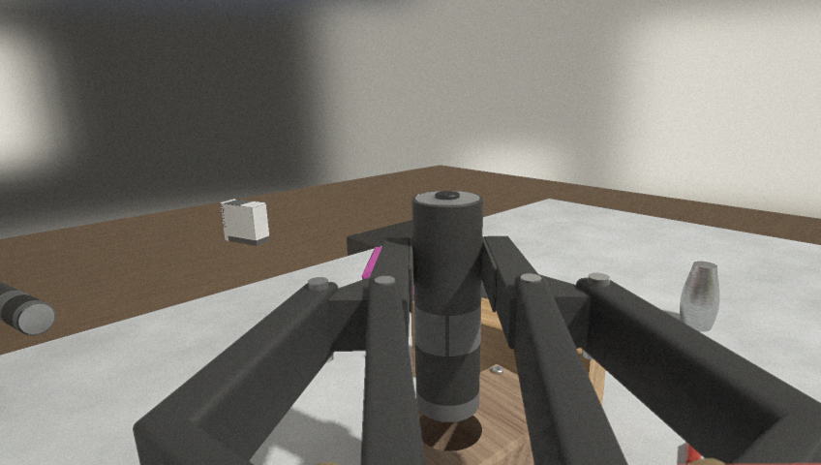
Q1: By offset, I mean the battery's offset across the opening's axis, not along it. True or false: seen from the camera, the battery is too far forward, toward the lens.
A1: False
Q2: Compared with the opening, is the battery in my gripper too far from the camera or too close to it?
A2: It's too far from the camera.
